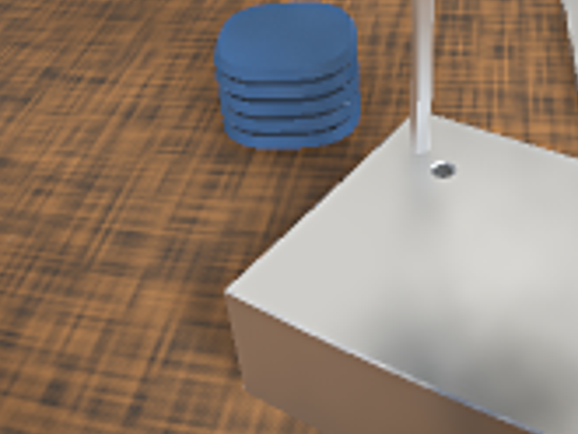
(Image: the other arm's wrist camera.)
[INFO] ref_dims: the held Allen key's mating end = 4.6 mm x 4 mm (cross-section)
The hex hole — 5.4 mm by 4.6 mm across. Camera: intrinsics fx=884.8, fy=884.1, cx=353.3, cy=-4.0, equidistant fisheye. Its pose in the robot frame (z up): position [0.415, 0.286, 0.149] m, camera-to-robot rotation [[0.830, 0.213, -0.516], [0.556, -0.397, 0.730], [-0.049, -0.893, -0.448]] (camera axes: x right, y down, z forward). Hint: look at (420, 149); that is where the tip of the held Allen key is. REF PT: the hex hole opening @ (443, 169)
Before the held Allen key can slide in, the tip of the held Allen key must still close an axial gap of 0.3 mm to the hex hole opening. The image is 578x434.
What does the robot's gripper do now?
Swing the held Allen key's rear end 3° towards the camera, pivoting on its lower end. Turn it 18° counterclockwise, as seen from its rear end. Move the held Allen key 5.0 mm right and 7.0 mm towards the camera. Then guide it straight in.
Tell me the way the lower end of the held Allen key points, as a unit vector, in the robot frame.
[0.00, -0.05, -1.00]
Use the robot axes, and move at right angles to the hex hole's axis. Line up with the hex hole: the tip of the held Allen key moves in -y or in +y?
-y
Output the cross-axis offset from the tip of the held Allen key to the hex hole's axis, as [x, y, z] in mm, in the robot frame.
[7.8, -3.6, 0.0]
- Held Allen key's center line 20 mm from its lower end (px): (421, 69)
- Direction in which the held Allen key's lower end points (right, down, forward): [0.02, 0.91, 0.41]
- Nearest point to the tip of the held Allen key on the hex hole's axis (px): (443, 168)
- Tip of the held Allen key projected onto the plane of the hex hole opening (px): (420, 150)
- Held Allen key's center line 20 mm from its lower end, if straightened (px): (419, 72)
